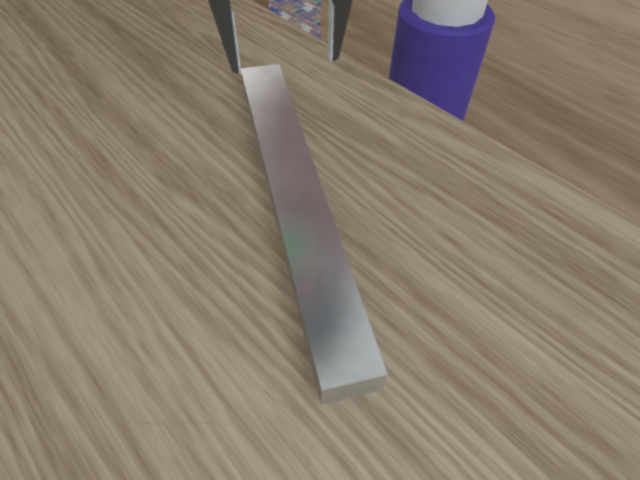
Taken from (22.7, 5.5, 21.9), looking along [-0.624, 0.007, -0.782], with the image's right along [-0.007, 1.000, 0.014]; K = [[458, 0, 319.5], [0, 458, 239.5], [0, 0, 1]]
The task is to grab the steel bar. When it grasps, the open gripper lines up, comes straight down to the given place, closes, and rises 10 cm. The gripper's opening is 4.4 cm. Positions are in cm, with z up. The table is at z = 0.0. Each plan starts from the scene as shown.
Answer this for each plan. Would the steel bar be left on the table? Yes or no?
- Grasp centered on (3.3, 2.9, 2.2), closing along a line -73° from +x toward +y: Yes
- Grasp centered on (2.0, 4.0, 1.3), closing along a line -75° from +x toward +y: No
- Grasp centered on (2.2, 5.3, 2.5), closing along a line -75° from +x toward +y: Yes
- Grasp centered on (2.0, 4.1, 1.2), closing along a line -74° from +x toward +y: No
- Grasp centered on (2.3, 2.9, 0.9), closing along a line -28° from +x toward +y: Yes
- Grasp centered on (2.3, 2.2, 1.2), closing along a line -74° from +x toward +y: Yes
